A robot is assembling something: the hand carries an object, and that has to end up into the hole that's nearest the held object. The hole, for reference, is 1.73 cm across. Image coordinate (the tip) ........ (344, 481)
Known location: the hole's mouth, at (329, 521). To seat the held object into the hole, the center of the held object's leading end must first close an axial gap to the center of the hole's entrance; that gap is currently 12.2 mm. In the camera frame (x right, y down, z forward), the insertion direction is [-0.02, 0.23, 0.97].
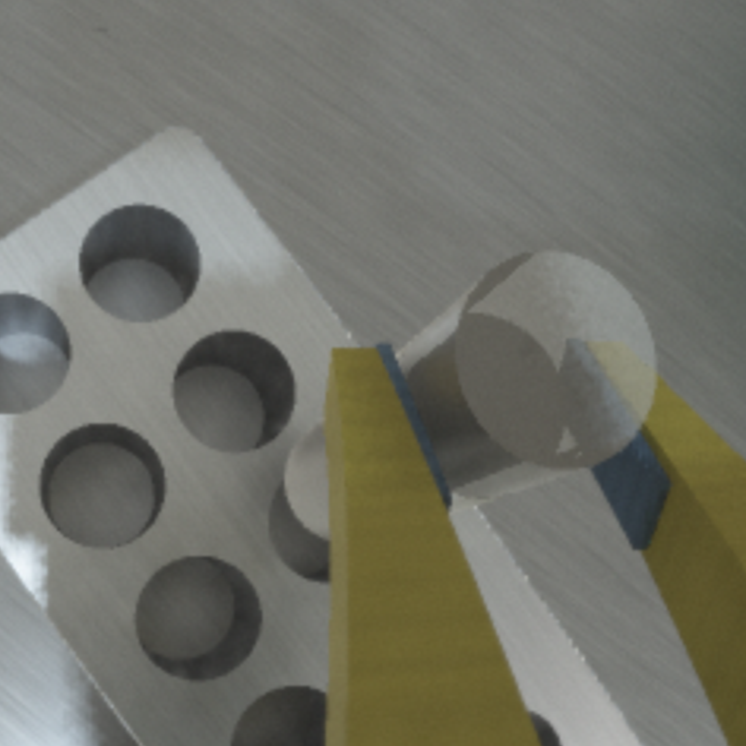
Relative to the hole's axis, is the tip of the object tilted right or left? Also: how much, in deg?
1 degree left
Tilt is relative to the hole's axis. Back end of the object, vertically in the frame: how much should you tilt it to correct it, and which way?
4°, down
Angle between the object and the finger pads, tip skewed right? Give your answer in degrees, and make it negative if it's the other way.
-1
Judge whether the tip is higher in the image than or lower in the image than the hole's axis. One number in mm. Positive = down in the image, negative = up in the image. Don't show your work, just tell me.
-5
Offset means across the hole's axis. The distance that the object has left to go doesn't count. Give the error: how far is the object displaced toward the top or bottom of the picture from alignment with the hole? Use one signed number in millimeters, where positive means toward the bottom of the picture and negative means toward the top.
-5 mm
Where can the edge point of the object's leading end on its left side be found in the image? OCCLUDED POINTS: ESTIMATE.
(289, 482)
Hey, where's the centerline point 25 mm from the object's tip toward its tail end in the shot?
(398, 451)
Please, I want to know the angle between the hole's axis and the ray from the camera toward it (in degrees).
12
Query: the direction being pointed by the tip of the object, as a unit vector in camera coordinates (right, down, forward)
[-0.03, 0.29, 0.96]
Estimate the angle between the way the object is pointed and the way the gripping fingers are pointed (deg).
47
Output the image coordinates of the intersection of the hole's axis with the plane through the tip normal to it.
(349, 518)
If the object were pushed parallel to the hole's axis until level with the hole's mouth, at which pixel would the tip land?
(325, 486)
